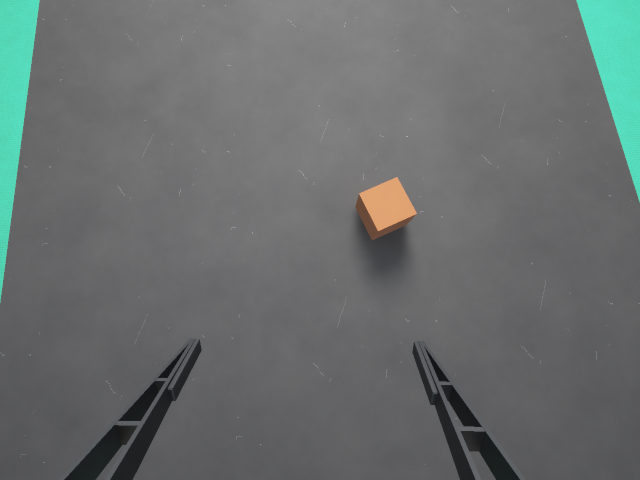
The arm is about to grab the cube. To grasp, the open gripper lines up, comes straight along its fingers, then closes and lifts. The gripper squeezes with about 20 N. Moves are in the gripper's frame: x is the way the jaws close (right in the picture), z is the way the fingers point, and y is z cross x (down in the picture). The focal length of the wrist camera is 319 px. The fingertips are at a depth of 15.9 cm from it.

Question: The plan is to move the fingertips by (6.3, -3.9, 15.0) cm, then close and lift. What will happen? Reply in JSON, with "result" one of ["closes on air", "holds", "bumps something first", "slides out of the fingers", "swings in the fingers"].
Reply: {"result": "holds"}
